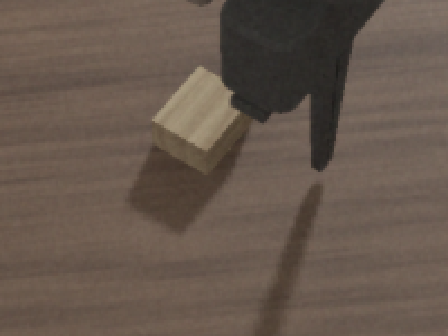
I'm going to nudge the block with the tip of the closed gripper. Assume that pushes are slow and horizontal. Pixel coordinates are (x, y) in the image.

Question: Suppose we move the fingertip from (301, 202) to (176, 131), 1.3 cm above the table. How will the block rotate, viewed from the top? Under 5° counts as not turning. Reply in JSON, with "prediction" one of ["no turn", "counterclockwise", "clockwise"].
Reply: {"prediction": "clockwise"}
